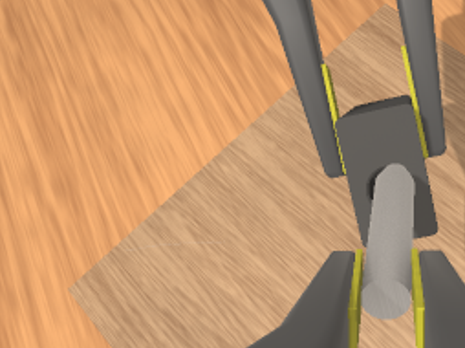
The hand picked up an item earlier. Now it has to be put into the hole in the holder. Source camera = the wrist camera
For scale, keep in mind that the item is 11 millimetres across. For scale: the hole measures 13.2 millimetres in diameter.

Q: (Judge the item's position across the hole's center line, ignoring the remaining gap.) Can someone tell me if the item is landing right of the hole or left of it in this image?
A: It's landing right of it.
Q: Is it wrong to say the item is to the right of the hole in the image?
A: No
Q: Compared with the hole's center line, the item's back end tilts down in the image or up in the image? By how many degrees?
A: Down, 19°
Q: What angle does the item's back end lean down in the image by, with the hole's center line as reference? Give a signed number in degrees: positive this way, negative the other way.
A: 19
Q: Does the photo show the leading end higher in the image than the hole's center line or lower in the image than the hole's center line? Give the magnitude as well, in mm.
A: Higher, 6.1 mm
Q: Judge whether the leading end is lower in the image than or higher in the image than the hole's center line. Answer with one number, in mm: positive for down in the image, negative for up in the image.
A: -6.1
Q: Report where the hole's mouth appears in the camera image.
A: (390,189)
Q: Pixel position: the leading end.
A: (395,174)
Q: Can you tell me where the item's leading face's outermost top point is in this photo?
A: (395,163)
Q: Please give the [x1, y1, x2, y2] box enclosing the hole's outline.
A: [368, 168, 411, 210]
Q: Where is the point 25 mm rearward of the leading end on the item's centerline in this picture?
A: (392,218)
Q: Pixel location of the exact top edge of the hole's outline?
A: (390,168)
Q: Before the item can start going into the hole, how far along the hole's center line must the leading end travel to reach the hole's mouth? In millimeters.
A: Can't tell exactly from nearly end-on: about 0 to 22 mm. A look from the side would settle it.
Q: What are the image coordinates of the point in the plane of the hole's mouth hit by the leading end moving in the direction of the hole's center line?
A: (396,169)
